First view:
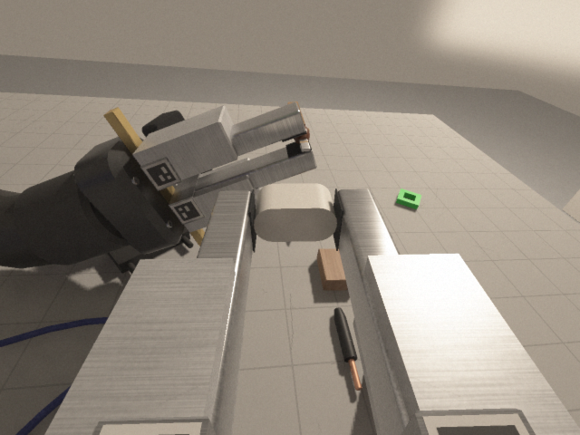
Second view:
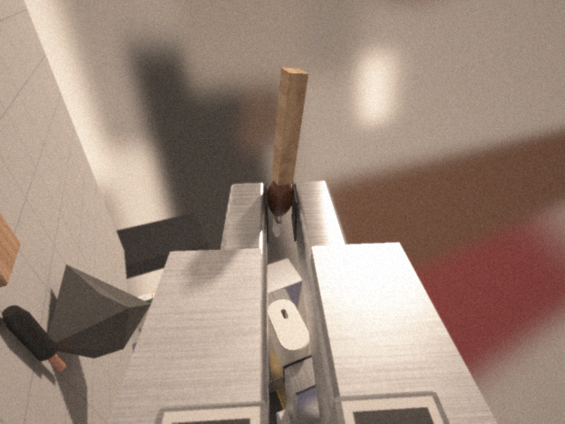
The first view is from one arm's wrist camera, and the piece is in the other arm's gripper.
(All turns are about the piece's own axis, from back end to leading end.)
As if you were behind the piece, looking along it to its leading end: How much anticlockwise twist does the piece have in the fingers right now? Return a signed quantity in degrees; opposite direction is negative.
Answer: 17
